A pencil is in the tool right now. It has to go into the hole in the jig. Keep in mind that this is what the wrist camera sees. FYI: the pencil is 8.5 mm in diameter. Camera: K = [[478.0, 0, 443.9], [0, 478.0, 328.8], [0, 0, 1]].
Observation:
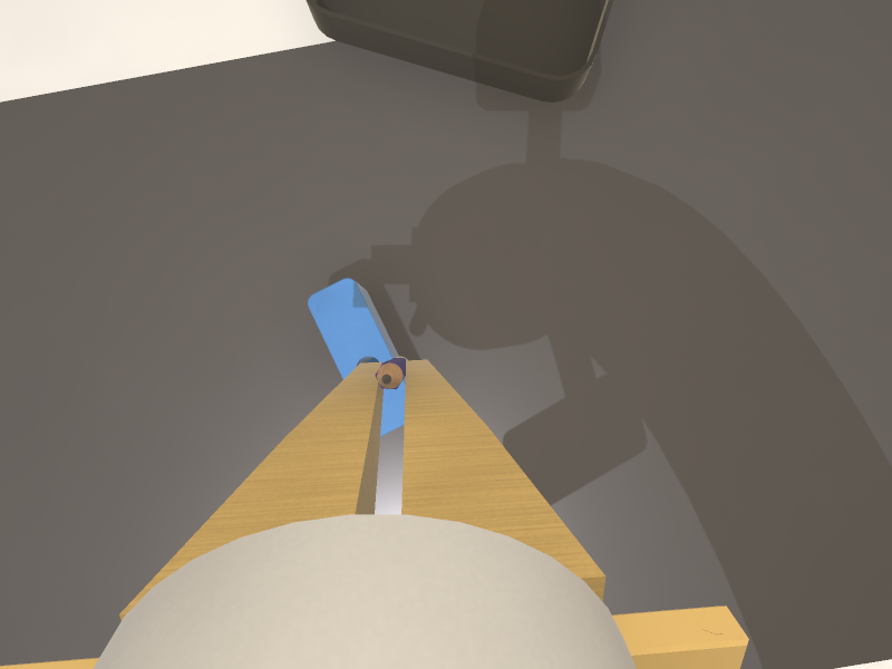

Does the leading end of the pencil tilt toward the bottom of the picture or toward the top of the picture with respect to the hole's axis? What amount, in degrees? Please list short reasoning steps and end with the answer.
Leading end at (400, 365)
50 mm back along its center line: (394, 371)
If it were straight, that would be at (383, 366)
The difference has a component of 5.1 px toward the bottom of the picture
At about 2.94 px/mm, that's 5.1 / 2.94 = 1.7 mm
Its rear end leans asin(1.7 / 50) = 2° that way, so its leading end points toward the top of the picture
Final answer: 2° up
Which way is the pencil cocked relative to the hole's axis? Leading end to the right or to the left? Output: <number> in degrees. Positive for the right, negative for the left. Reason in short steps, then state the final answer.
Leading end at (400, 365)
50 mm back along its center line: (394, 371)
If it were straight, that would be at (383, 366)
The difference has a component of 11.7 px to the right
At about 2.92 px/mm, that's 11.7 / 2.92 = 4.0 mm
Its rear end leans asin(4.0 / 50) = 5° that way, so its leading end points to the left
Final answer: -5
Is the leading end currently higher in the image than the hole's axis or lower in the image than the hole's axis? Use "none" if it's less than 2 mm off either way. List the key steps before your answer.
Leading end at (400, 365), hole at (368, 368)
Gap along the axis ≈ 7.9 mm
Pushed straight in, it lands at (402, 365)
Its miss has a component of 3.0 px toward the top of the picture
Scale that way ≈ 2.17 px/mm
Offset = 3.0 / 2.17 = 1.4 mm
Final answer: none
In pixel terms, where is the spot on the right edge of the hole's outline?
(381, 368)
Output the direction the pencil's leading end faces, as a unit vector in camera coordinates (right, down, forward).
[-0.05, 0.04, 1.00]
